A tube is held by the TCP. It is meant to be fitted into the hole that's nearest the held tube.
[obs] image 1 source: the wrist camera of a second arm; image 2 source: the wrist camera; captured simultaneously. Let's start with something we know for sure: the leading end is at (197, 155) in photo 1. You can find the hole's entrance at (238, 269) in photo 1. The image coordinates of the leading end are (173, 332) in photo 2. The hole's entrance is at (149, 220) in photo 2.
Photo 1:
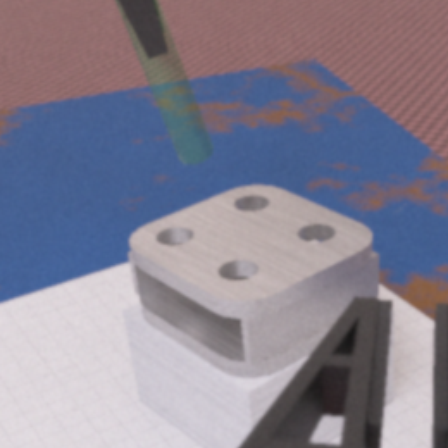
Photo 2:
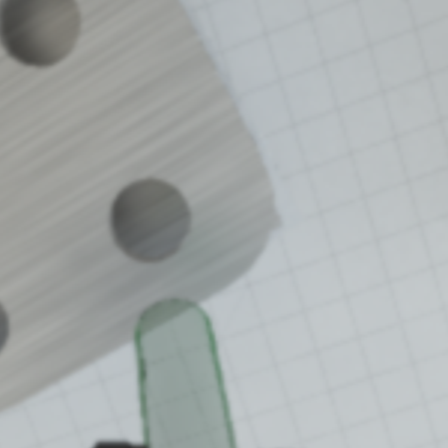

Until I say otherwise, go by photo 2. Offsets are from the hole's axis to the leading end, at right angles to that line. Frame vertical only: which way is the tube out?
Toward the bottom
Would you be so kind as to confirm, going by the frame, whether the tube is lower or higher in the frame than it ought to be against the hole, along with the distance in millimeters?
Lower, 9.1 mm
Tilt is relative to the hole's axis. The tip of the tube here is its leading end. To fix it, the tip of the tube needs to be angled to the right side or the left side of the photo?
It needs to be angled to the right side.
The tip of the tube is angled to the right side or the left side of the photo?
It is angled to the left side.
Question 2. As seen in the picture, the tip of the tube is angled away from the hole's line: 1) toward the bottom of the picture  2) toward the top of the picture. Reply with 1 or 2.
2
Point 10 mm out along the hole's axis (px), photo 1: (235, 242)
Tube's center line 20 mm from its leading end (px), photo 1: (174, 95)
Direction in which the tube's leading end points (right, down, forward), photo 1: [0.24, 0.70, 0.67]
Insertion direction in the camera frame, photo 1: [0.04, 0.82, 0.58]
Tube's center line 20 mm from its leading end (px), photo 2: (183, 404)
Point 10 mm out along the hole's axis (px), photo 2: (146, 229)
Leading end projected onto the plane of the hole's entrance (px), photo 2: (181, 277)
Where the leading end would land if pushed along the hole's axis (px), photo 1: (212, 282)
